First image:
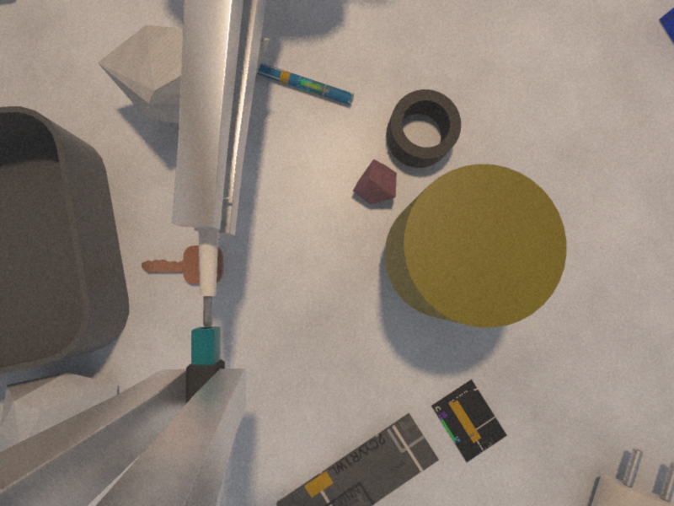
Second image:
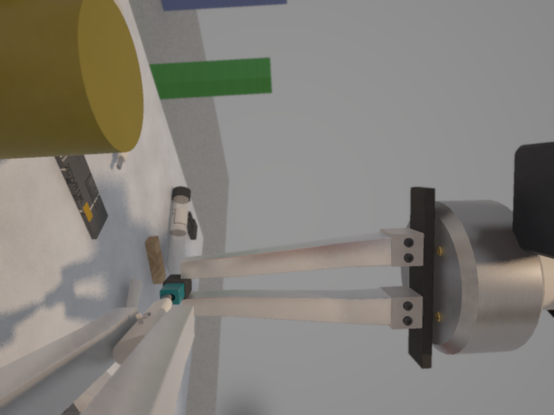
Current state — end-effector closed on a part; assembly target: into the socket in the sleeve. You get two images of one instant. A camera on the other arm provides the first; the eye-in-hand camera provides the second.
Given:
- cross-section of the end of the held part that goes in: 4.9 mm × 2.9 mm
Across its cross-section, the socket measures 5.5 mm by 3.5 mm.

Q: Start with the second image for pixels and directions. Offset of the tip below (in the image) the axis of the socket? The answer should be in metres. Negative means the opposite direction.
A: -0.0002

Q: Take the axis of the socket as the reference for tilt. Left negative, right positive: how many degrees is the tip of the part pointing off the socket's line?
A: -4°

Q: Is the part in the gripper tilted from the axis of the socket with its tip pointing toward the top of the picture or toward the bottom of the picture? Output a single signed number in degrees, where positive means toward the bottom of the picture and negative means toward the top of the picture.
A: 1

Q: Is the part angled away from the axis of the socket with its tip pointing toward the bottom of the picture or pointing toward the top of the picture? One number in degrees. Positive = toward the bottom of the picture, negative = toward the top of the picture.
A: 1

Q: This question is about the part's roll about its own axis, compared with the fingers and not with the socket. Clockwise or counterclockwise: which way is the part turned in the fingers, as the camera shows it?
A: counterclockwise

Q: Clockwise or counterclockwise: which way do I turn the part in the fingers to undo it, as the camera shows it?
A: clockwise

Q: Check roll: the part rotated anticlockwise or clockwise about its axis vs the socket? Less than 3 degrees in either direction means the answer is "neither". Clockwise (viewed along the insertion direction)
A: Anticlockwise
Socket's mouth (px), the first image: (206,327)
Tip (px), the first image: (207,325)
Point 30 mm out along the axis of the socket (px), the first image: (206,237)
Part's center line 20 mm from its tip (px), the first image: (208,265)
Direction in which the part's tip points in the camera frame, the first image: [-0.01, 1.00, 0.02]
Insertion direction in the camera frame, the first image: [0.01, 1.00, -0.05]
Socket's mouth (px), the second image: (169,297)
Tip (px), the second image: (166,297)
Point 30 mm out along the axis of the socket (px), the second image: (151,322)
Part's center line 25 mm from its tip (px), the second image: (155,316)
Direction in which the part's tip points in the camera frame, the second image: [-0.09, -0.07, 0.99]
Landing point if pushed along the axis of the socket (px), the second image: (166,297)
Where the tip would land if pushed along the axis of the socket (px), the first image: (207,327)

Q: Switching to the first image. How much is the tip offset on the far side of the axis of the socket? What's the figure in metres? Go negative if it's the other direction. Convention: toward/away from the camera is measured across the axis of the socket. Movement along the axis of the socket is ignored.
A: 0.0011
